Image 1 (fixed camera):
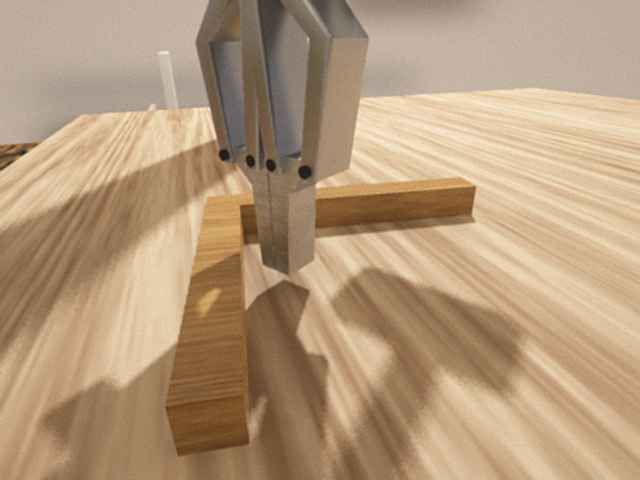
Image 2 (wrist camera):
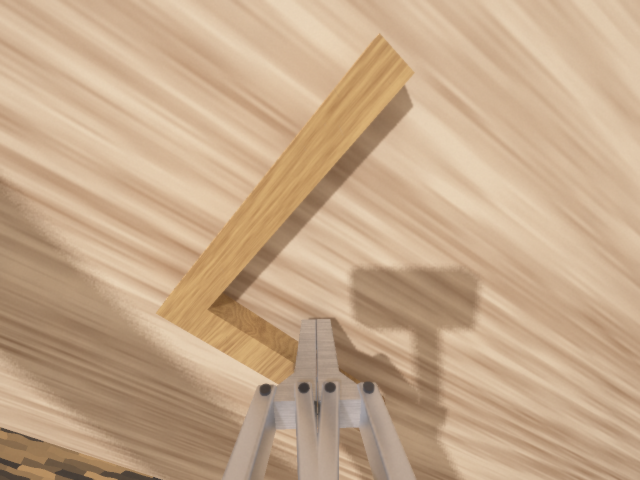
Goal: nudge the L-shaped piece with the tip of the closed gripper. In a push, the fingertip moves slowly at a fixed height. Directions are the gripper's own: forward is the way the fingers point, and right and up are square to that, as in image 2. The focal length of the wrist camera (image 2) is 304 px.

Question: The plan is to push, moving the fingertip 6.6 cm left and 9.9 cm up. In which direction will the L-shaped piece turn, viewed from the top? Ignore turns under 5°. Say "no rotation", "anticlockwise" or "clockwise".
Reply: no rotation

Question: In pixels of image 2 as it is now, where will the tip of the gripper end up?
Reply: [149, 140]

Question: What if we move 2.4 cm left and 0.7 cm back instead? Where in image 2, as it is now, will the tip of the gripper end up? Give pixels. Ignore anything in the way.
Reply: [270, 342]

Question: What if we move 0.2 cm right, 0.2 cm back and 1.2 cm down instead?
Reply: [320, 351]

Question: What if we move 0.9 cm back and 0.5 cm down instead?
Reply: [316, 350]
